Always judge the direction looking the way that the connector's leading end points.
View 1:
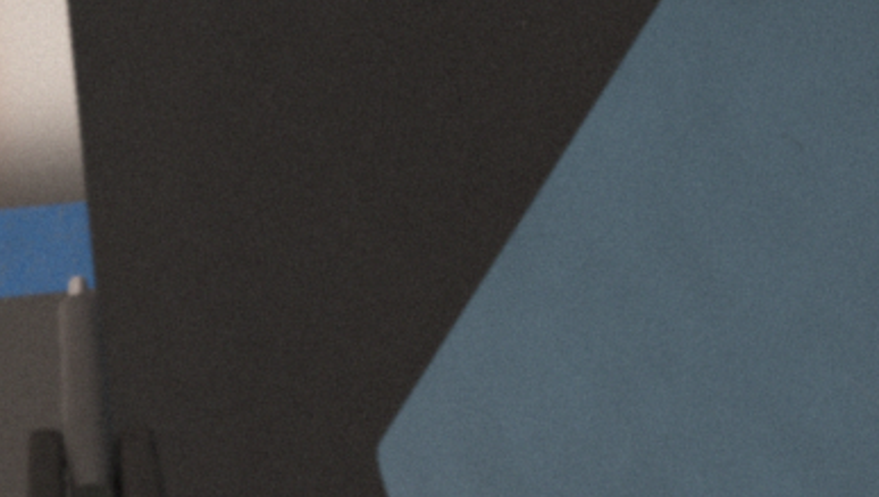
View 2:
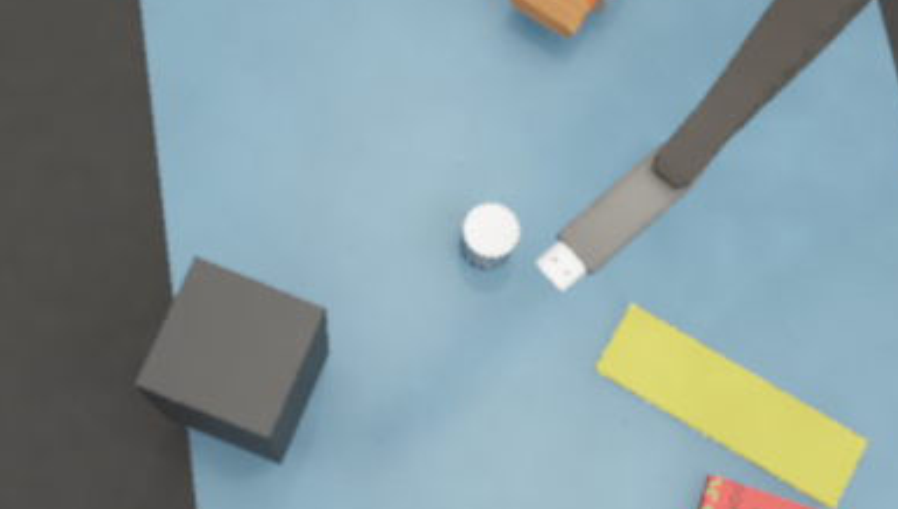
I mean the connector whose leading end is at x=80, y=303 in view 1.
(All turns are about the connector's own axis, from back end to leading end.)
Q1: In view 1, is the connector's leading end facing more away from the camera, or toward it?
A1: Away
